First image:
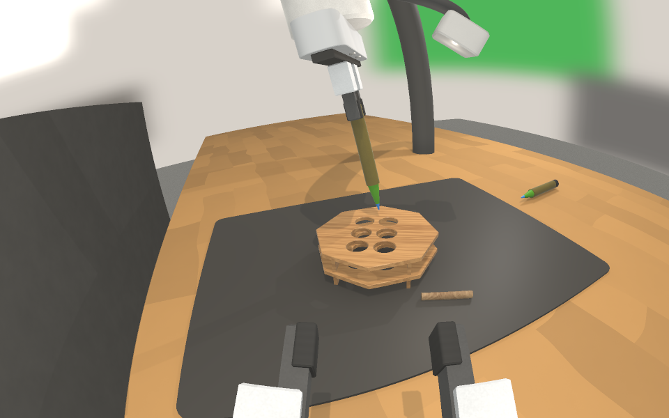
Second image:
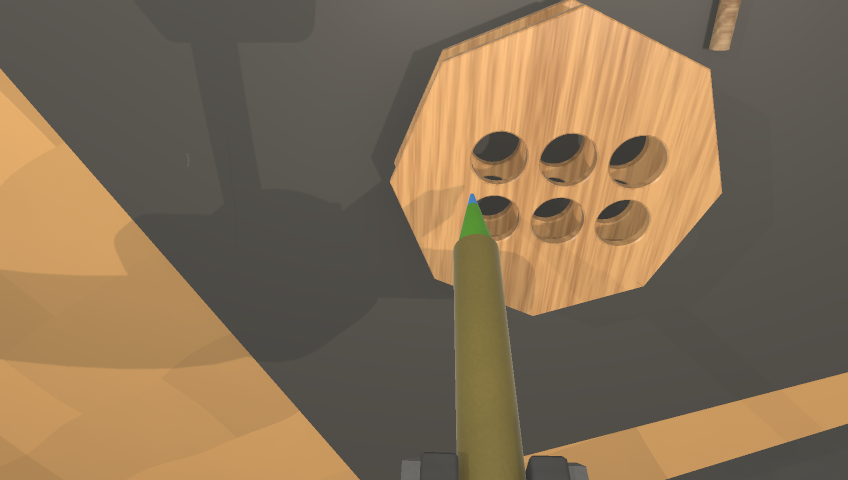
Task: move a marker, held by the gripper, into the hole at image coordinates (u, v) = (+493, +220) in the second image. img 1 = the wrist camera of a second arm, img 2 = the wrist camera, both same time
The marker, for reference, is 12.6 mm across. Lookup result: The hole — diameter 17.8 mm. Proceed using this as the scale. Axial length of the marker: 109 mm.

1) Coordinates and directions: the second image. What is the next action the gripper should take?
Tilt the marker's back end 10° closer to the camera, pivoting on its leading end. Shift the marker 6 mm right and 14 mm farther from the camera. Then slide it straight in.
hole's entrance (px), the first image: (364, 220)
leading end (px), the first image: (378, 209)
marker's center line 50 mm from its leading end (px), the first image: (367, 158)
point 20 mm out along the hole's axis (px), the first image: (363, 201)
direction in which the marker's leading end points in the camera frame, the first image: [0.25, 0.90, 0.36]
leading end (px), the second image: (472, 194)
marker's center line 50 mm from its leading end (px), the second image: (480, 316)
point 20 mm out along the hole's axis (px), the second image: (498, 251)
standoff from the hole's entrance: 8 mm
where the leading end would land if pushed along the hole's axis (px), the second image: (470, 184)
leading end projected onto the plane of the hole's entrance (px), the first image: (379, 217)
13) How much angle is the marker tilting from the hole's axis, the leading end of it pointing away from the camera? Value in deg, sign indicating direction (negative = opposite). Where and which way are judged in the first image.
-1
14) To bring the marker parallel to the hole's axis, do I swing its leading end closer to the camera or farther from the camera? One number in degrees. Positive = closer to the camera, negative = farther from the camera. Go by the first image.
-1
